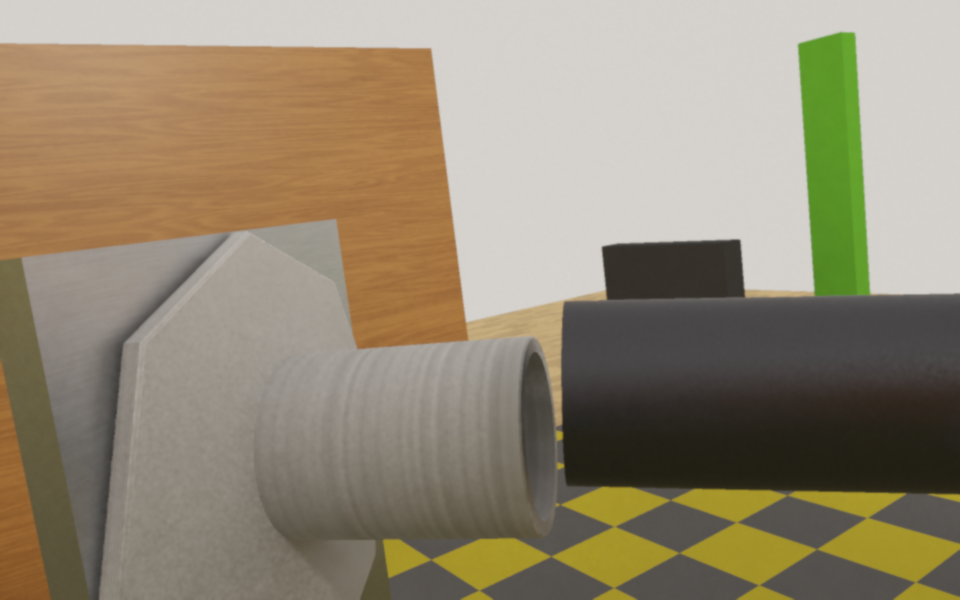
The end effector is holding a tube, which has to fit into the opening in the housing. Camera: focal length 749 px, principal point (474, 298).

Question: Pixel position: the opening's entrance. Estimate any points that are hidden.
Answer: (541, 434)
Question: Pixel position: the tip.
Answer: (566, 392)
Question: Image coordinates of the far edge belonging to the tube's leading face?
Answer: (570, 393)
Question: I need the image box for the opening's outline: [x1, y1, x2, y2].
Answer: [524, 352, 555, 520]
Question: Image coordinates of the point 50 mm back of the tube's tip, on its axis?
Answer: (845, 392)
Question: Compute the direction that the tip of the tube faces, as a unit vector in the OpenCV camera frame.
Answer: [-0.99, 0.02, 0.17]
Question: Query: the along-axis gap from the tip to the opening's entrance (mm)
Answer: 8.3 mm
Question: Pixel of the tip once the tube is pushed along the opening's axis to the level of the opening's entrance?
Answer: (523, 394)
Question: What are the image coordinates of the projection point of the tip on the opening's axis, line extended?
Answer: (580, 432)
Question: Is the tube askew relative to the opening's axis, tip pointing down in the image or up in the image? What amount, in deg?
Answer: up, 3 degrees
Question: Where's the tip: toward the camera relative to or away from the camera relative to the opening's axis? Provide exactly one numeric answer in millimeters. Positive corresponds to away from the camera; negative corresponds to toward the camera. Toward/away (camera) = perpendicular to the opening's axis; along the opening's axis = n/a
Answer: -16.4
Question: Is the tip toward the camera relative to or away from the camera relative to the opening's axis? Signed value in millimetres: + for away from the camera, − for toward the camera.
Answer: -16.4
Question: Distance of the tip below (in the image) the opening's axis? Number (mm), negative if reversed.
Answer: -8.2
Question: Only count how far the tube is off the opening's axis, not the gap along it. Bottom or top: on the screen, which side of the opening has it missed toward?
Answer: top
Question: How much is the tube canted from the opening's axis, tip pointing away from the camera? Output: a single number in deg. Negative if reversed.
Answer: -5
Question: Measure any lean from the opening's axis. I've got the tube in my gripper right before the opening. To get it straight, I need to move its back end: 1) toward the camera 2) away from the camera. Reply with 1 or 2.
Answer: 1
